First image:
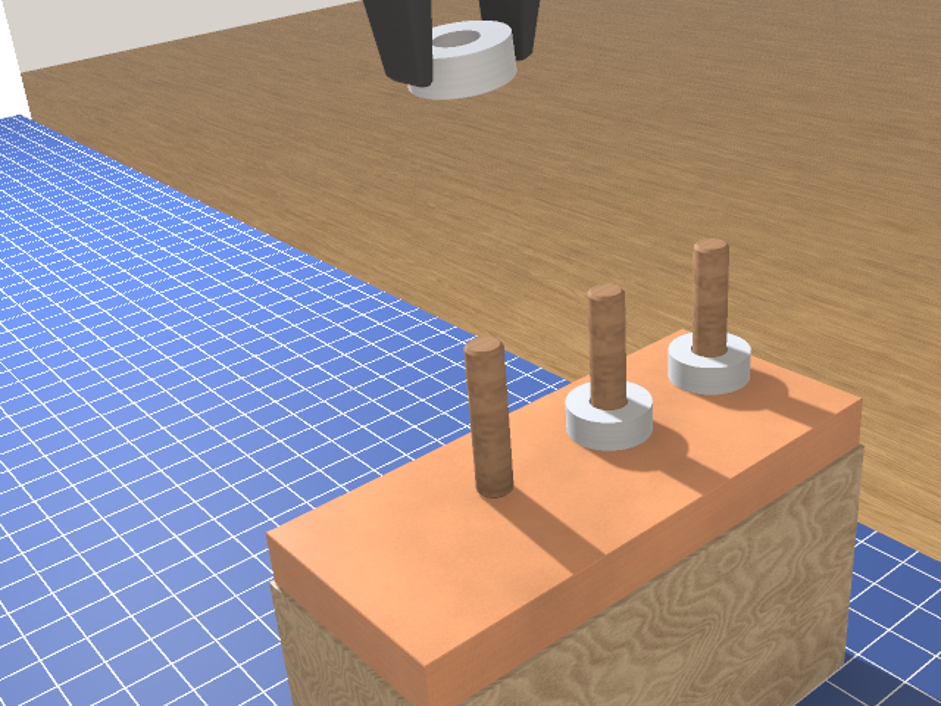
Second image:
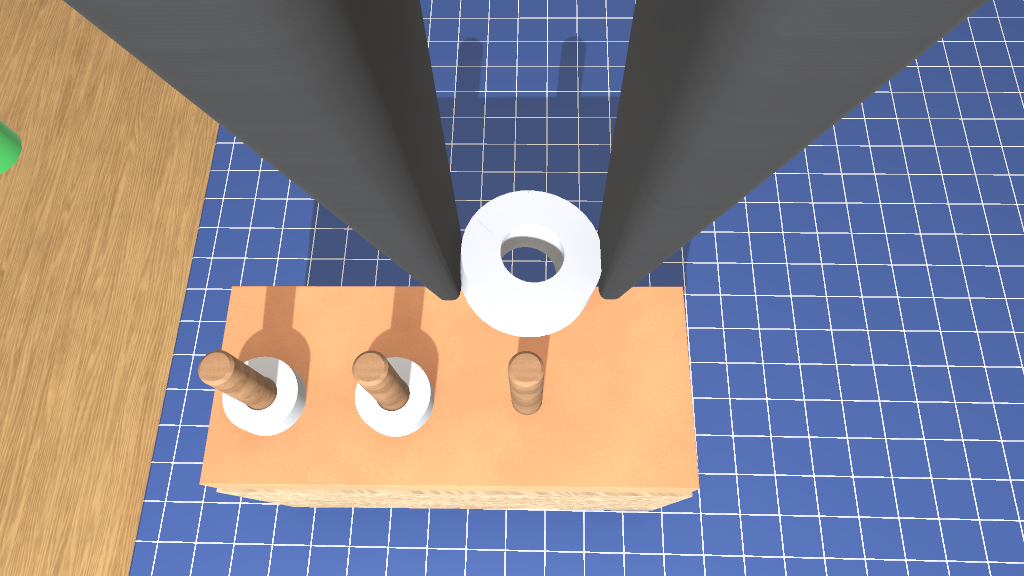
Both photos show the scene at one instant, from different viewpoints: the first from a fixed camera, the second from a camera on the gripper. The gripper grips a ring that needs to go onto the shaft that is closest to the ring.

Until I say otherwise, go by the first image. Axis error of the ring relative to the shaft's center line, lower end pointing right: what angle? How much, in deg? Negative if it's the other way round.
4
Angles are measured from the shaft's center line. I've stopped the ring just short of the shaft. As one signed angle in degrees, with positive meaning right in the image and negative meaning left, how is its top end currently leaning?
-4°
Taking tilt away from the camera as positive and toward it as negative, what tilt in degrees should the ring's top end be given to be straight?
+5°
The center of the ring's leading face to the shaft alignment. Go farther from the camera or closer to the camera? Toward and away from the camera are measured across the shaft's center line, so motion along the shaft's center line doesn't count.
farther
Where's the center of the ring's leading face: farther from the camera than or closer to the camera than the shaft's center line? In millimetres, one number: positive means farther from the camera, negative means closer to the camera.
-1.0
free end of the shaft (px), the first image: [483, 344]
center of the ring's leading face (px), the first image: [462, 79]
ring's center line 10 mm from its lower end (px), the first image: [456, 43]
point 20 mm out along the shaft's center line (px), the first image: [478, 284]
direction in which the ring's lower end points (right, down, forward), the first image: [0.15, 0.84, 0.53]
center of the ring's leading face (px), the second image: [526, 274]
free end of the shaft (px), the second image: [526, 367]
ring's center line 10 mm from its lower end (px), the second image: [531, 255]
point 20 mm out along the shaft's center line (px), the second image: [525, 351]
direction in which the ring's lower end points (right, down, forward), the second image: [-0.09, 0.37, 0.92]
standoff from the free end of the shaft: 81.3 mm
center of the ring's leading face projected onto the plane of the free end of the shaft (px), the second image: [528, 365]
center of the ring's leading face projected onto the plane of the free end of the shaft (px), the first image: [483, 345]
